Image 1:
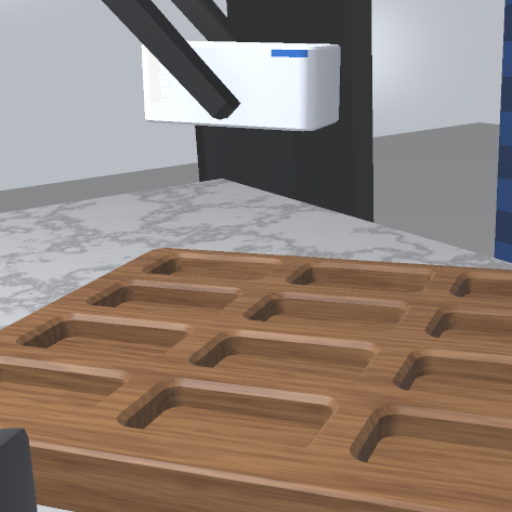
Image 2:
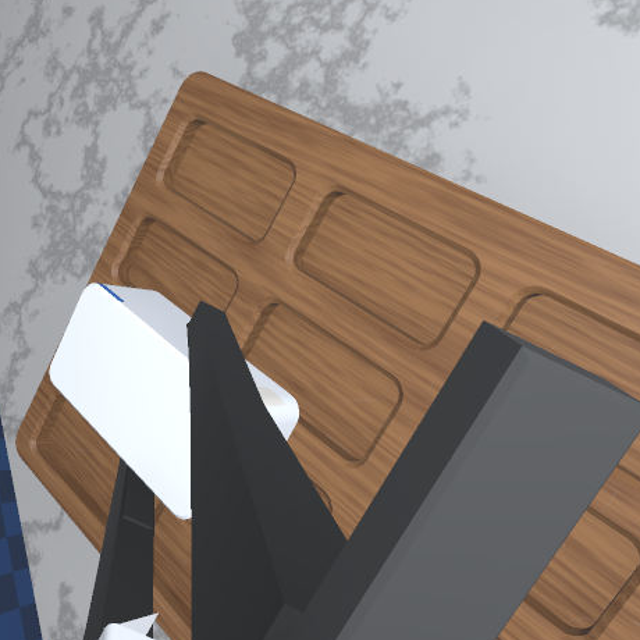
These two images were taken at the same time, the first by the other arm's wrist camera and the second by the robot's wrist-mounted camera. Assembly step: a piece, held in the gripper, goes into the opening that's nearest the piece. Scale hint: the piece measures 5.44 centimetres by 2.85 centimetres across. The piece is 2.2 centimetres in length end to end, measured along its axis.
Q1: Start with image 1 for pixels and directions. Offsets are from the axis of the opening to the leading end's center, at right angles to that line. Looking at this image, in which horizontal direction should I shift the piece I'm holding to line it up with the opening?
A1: To the right.
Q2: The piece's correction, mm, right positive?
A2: 9.2 mm
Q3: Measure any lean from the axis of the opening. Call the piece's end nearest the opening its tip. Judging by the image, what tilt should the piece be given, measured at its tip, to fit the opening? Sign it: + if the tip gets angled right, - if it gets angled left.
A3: 3°
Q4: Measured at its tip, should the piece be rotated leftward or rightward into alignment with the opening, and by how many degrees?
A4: Rightward, 3°
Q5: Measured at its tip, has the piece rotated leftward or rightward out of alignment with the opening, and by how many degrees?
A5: Leftward, 3°
